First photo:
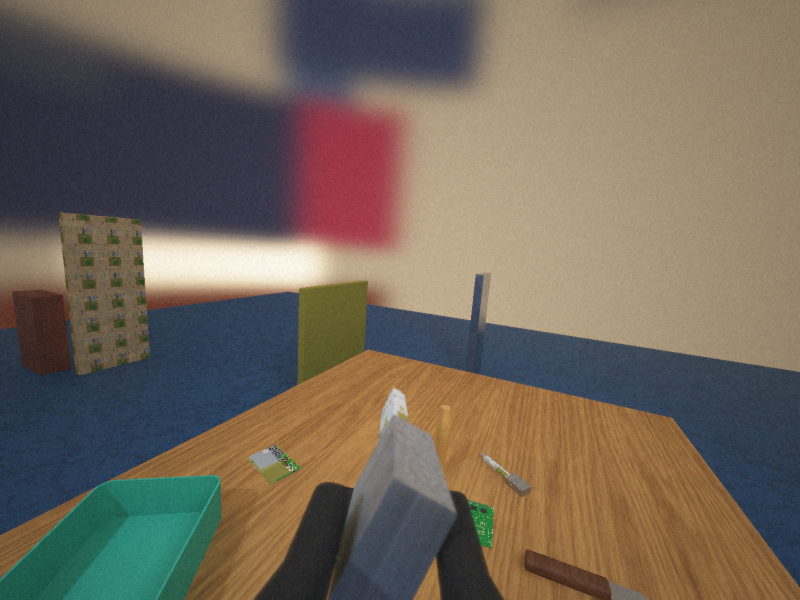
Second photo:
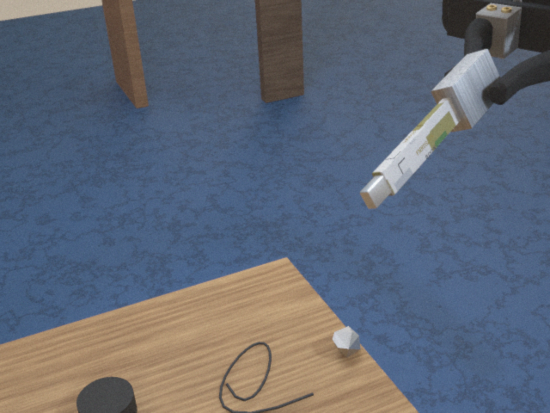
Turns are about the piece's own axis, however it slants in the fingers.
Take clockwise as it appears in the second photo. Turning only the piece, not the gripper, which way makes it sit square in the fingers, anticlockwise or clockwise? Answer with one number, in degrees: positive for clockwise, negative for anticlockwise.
25
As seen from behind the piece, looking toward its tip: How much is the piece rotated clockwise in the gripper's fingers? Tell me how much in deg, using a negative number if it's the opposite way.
25
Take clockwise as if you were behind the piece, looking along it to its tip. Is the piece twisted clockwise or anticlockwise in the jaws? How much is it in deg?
clockwise, 25°
